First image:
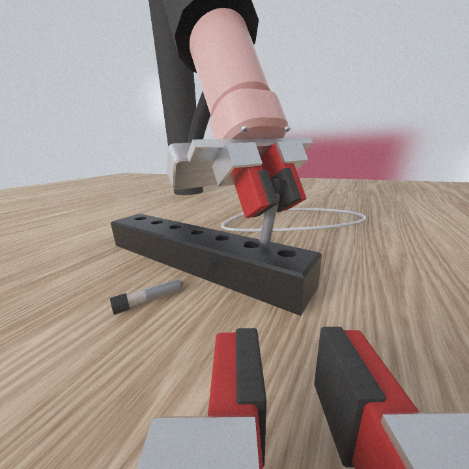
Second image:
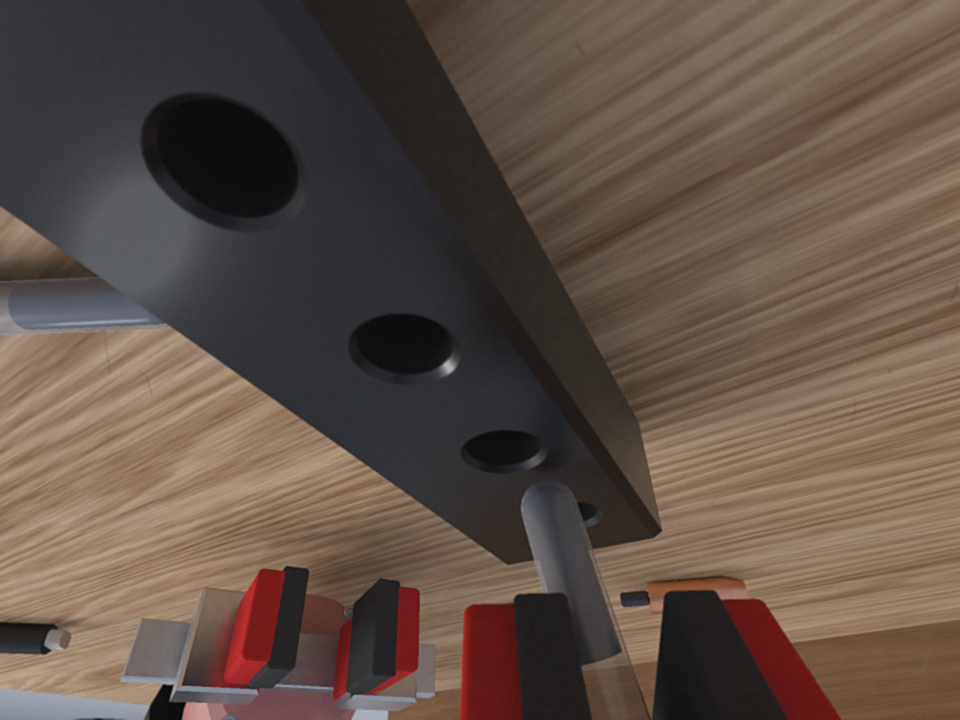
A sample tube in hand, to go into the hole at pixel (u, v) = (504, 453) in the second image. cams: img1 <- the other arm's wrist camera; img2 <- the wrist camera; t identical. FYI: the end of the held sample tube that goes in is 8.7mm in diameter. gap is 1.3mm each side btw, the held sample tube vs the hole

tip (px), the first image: (264, 244)
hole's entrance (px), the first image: (251, 244)
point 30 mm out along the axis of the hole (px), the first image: (251, 205)
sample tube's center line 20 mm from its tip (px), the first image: (269, 217)
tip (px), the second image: (541, 483)
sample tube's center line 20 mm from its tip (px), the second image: (581, 611)
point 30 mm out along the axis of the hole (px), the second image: (513, 674)
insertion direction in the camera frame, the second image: [-0.01, -0.78, 0.62]
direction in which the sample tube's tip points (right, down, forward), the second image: [-0.21, -0.77, 0.61]
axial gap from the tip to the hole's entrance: 1.5 mm
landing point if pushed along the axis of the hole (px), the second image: (540, 475)
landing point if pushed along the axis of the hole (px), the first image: (264, 246)
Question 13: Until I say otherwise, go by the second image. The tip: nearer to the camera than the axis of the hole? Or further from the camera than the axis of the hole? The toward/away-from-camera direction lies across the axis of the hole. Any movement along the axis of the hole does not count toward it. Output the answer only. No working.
further
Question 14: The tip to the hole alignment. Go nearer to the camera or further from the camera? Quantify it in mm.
8.0 mm nearer
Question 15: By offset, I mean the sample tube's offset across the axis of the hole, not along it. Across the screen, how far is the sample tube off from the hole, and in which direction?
5.5 mm to the right
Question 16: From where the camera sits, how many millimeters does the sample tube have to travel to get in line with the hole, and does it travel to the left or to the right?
5.5 mm, to the left
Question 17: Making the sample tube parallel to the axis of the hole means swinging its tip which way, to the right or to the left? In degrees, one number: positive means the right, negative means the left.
11
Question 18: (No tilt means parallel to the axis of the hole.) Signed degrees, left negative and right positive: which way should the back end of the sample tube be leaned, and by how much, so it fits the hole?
-11°
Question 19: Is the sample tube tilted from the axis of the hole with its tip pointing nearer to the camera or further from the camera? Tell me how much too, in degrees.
1° nearer
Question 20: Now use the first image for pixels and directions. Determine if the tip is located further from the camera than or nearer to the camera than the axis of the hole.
nearer
